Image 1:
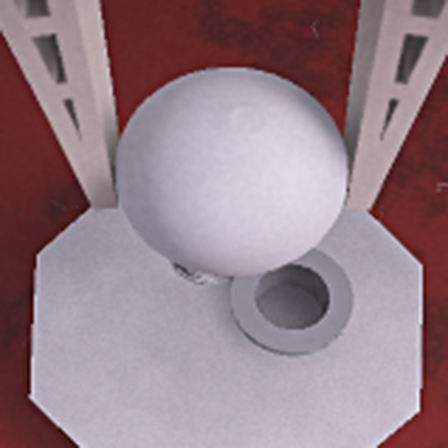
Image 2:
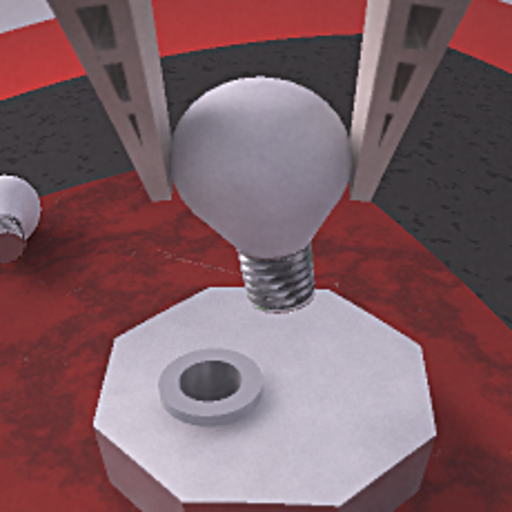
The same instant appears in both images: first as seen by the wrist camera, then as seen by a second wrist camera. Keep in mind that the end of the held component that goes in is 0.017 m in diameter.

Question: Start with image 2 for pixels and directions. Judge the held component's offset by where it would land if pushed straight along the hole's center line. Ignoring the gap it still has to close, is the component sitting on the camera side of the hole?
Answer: Yes

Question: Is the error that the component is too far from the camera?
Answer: No

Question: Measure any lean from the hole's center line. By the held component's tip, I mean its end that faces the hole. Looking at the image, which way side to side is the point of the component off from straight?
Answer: Right

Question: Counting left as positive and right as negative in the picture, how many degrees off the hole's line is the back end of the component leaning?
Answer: 7°

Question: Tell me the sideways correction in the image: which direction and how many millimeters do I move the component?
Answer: Left, 18.8 mm
